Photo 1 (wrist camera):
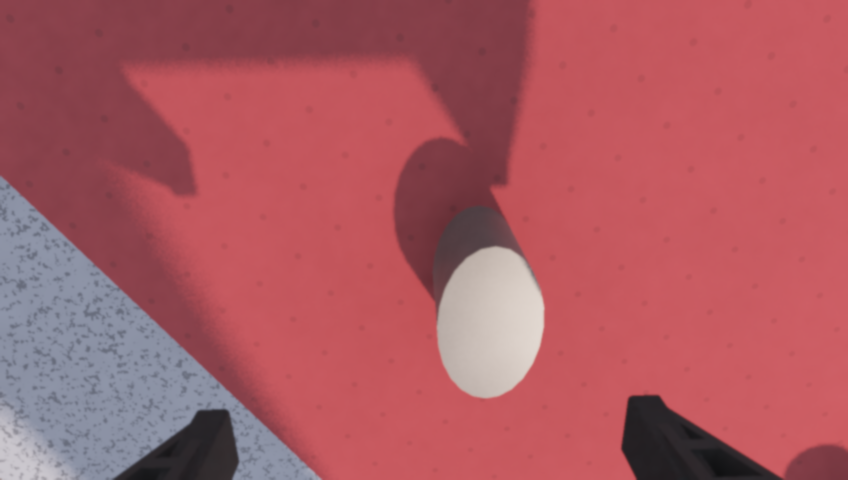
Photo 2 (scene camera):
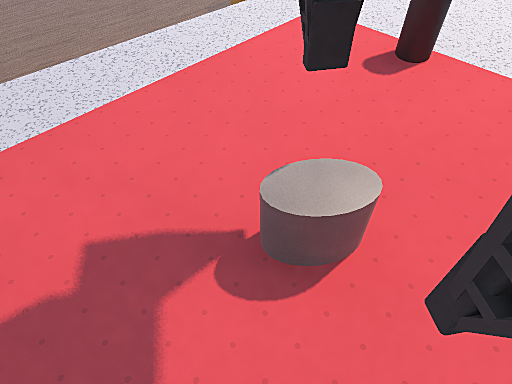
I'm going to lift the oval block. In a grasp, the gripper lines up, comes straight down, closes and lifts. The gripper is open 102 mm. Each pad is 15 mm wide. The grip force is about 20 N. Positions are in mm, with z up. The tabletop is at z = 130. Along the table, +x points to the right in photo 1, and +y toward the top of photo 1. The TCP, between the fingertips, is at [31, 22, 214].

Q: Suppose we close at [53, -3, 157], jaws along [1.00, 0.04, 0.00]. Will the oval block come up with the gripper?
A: No
